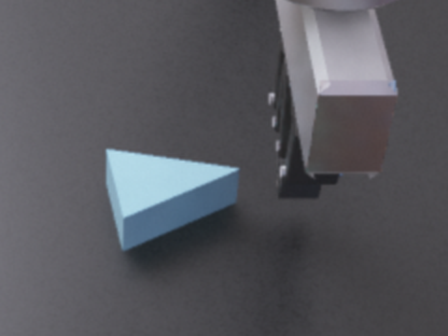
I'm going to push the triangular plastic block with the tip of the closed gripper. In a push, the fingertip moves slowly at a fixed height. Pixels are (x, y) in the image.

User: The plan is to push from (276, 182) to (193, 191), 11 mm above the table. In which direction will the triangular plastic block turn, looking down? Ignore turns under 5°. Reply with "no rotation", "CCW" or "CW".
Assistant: no rotation
